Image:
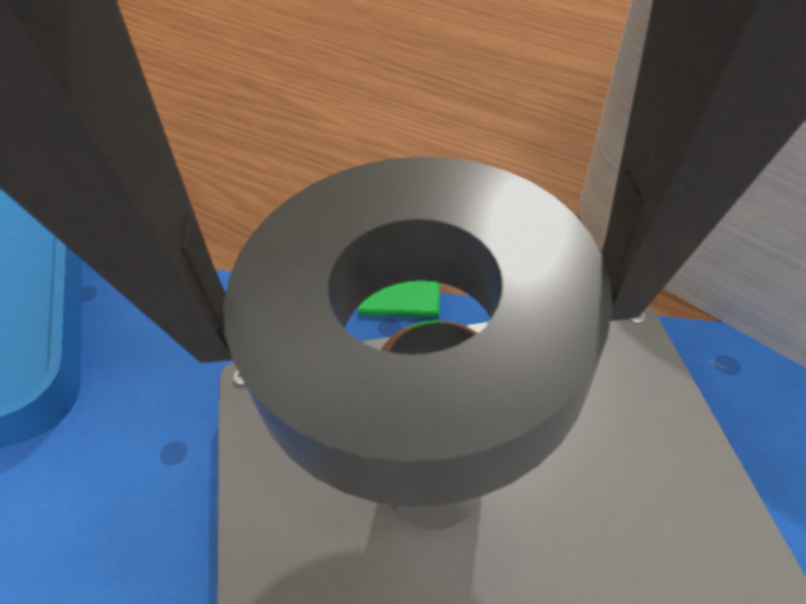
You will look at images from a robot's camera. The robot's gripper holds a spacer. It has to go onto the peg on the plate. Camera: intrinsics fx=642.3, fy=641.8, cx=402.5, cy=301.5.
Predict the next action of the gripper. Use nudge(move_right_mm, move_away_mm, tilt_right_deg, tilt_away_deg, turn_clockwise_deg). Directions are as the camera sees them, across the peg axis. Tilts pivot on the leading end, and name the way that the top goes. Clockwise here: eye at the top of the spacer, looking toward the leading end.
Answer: nudge(3.0, -0.8, 2, 3, 0)
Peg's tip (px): x=439, y=363
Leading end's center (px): x=418, y=340
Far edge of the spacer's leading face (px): x=423, y=220
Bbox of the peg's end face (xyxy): [387, 322, 491, 408]
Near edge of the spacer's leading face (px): x=412, y=507
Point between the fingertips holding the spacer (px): x=418, y=328
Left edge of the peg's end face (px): x=387, y=361
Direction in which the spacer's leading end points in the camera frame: [0.06, 0.61, 0.79]
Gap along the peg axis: 4.1 mm
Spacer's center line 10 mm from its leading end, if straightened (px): x=419, y=294
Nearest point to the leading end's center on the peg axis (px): x=440, y=346
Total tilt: 4°
